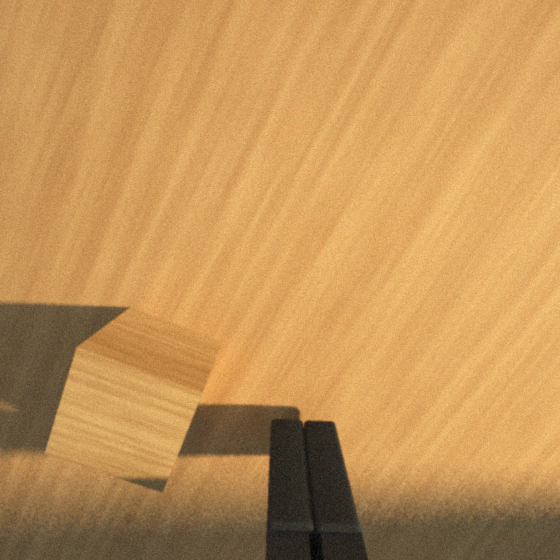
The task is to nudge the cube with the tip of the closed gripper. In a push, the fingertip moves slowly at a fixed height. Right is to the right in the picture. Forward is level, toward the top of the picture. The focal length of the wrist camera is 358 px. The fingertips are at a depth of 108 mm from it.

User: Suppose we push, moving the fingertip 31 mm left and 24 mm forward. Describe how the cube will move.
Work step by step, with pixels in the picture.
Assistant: The push goes from [301, 445] to [193, 371].
In the picture, it goes mostly left.
The center of mass is at [145, 390]. Projected to the push's height, it's at [154, 376].
The push's line passes above the center of mass.
Pushing left, above the center of mass, turns it counterclockwise.
Answer: It slides, and turns counterclockwise by about 20° (seen from above).
